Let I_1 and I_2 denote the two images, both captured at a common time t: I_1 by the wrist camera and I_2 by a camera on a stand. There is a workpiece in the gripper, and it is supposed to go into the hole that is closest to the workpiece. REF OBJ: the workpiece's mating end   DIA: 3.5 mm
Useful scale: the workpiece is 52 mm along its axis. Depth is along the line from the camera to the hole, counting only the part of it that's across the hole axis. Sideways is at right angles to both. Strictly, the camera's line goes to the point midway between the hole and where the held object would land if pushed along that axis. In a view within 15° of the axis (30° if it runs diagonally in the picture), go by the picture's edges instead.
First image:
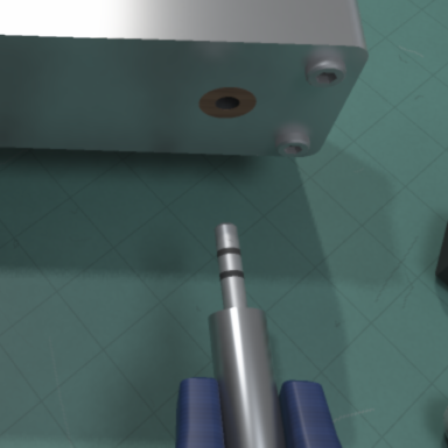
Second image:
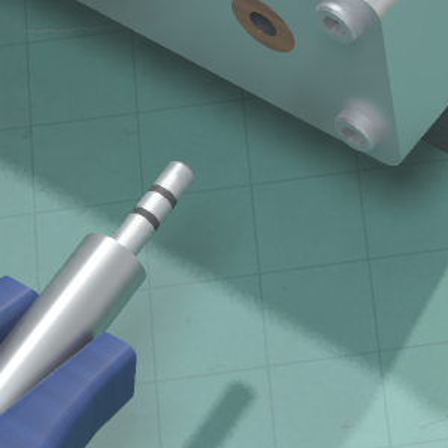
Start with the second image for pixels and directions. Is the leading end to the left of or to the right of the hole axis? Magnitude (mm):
4.2 mm right
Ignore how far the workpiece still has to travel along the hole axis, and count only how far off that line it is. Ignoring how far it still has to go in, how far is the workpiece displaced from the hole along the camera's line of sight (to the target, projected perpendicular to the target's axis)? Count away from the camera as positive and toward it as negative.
+7.6 mm
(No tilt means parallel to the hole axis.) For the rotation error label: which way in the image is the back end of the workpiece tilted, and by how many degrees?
Right, 3°
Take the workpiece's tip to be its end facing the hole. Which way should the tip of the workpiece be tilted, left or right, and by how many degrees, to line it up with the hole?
Right, 3 degrees
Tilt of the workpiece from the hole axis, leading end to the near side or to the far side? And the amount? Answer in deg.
2° to the far side
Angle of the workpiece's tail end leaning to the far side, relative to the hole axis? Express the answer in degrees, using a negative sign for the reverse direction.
-2
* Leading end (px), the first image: (225, 225)
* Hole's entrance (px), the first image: (227, 103)
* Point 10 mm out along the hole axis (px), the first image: (231, 159)
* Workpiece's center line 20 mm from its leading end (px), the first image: (242, 359)
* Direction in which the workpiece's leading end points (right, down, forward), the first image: [-0.04, -0.84, 0.55]
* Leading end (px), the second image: (184, 168)
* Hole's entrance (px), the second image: (263, 23)
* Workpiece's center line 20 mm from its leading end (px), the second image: (85, 297)
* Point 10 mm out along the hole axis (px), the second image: (210, 83)
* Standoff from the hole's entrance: 16.9 mm
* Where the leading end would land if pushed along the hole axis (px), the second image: (272, 68)
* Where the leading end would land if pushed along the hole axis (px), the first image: (219, 131)
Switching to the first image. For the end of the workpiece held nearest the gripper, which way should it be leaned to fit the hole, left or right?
left
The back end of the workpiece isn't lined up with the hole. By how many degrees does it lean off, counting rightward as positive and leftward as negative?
+4°
